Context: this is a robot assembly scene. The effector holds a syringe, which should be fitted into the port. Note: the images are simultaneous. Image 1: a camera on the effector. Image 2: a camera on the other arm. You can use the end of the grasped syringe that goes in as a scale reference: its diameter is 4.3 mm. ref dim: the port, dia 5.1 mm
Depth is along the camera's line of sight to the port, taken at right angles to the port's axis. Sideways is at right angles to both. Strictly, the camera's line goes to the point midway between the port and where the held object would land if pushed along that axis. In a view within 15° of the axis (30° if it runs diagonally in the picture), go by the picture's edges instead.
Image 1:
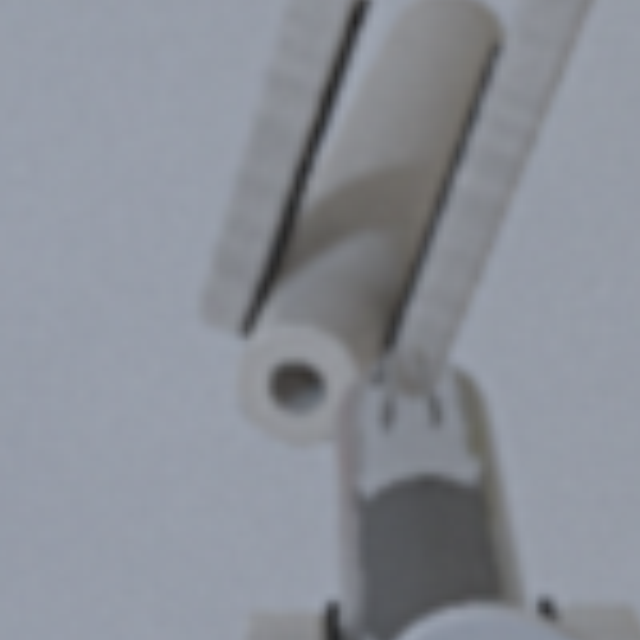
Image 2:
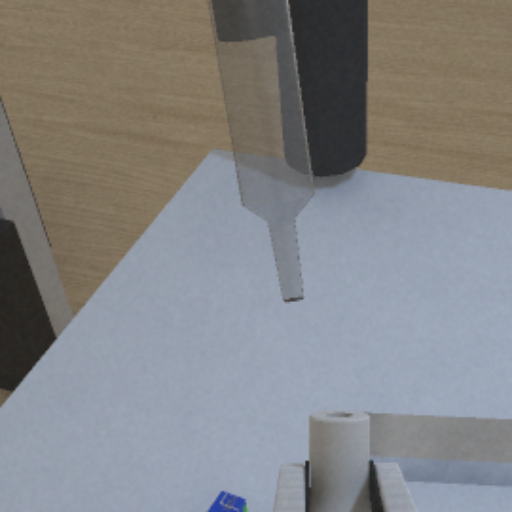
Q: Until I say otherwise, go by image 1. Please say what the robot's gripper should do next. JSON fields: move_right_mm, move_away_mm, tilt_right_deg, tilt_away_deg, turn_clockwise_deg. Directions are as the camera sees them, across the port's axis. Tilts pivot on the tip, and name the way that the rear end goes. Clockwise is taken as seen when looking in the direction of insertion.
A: {"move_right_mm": -7.3, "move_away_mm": 15.9, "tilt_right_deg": -8, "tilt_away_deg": 9, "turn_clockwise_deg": 0}
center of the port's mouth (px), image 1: (297,387)
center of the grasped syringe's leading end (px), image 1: (405,364)
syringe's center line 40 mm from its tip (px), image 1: (428,563)
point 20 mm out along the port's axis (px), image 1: (250,491)
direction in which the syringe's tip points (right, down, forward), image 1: [-0.02, -0.36, 0.93]
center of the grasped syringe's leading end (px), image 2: (293,299)
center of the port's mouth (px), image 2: (339,414)
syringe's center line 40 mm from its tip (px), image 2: (250,17)
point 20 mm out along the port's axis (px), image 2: (339,304)
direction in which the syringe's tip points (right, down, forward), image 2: [0.14, 0.92, 0.37]
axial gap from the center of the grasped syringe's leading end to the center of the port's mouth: 21.3 mm
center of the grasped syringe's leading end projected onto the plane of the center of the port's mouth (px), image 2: (295,430)
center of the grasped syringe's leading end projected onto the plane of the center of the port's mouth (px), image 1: (443,260)
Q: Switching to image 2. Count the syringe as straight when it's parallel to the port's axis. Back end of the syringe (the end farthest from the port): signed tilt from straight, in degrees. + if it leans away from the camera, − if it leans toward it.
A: -9°
